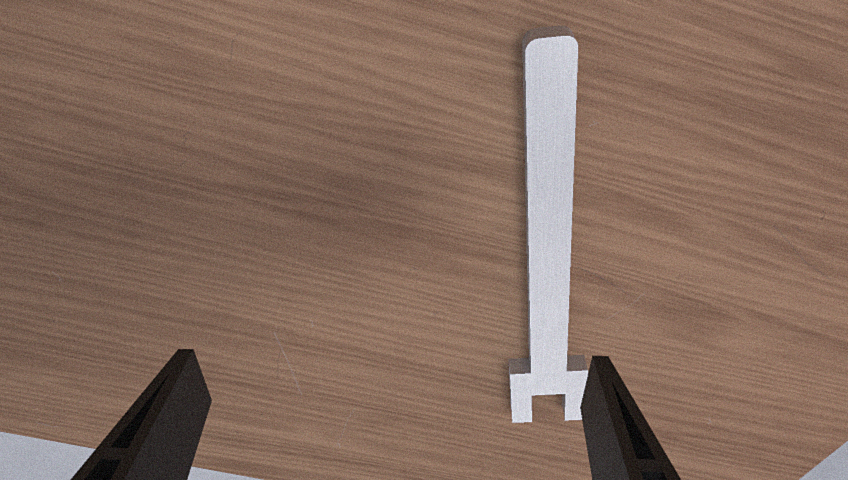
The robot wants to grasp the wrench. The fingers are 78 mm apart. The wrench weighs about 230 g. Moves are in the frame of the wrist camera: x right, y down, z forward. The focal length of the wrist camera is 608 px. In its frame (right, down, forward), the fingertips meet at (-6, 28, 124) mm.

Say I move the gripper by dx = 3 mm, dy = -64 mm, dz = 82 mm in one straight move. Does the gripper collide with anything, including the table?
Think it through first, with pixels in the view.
Path of the gripper's tip: (392, 379) to (414, 133)
Height above the table: 106 mm to 1 mm
After 97 mm, a finger hits the wrench at (535, 123).
Answer: Yes.
